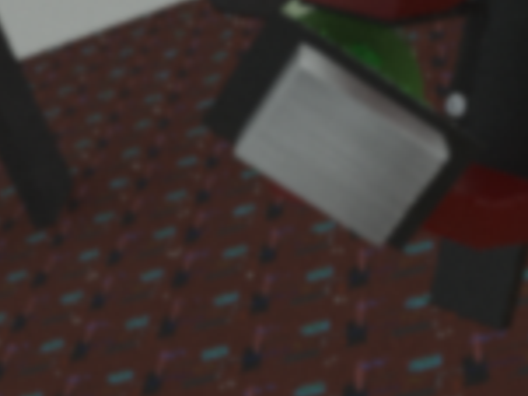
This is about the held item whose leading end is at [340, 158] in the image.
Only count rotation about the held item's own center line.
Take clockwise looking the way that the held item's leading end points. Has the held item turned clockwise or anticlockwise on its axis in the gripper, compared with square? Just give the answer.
anticlockwise
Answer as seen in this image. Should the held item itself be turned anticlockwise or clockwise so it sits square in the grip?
anticlockwise
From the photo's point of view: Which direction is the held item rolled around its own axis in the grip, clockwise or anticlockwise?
clockwise
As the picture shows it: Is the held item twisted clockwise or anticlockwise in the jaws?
clockwise
